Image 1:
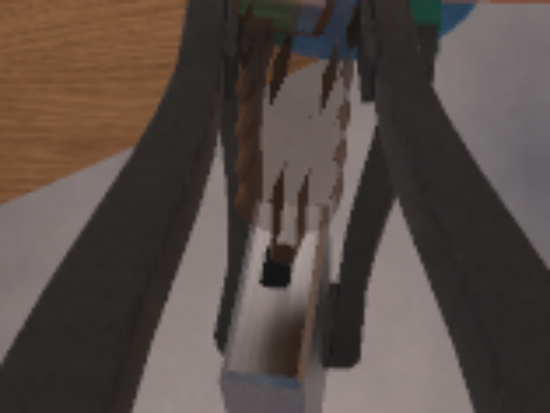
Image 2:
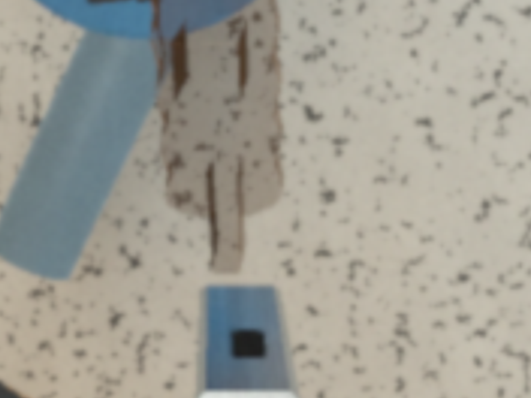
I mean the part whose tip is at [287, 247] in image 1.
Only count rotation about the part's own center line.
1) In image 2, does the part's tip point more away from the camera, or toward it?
Away
